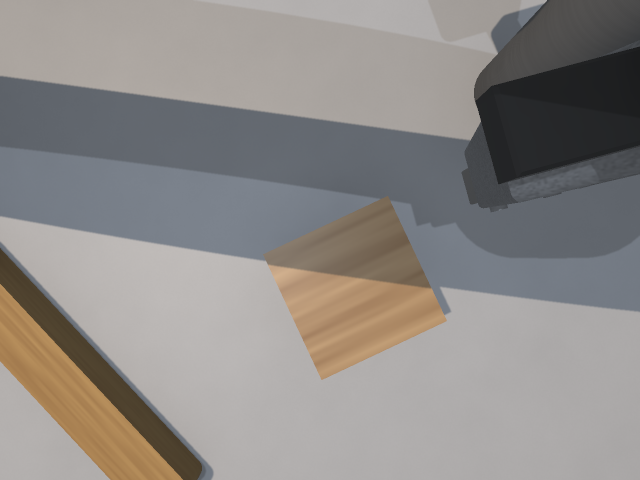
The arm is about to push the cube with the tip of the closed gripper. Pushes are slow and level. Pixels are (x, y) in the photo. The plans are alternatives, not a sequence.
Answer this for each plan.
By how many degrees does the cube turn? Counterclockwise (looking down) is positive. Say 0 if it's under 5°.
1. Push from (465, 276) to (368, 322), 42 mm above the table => -38
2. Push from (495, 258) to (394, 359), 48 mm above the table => -43
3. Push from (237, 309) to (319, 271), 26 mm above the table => -18
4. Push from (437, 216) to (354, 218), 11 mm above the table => 34
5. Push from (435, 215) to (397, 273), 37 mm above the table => -12
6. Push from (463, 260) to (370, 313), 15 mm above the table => -39
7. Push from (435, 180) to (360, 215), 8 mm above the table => 33
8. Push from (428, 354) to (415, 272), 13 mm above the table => 30
